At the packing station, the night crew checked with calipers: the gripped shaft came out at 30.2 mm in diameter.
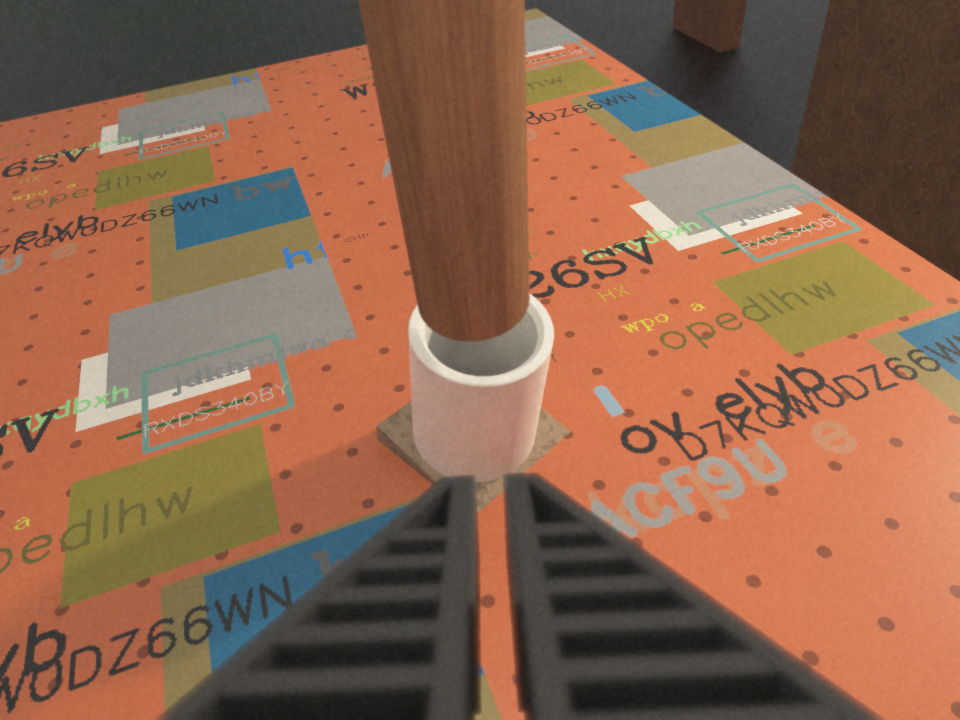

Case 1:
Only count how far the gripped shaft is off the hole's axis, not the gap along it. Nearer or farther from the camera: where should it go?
farther

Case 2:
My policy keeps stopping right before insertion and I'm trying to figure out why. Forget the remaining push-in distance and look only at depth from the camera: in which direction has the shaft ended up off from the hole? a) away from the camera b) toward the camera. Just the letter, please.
b

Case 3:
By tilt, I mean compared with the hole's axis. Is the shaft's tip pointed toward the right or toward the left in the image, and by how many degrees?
Toward the right, 6°

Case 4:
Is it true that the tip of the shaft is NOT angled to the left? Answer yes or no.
yes

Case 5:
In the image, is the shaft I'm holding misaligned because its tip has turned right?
Yes

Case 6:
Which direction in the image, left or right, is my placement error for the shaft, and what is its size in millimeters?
Left, 3 mm

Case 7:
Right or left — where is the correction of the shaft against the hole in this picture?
Right

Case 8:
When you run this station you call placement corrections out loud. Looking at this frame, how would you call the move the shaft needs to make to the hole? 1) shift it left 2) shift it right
2
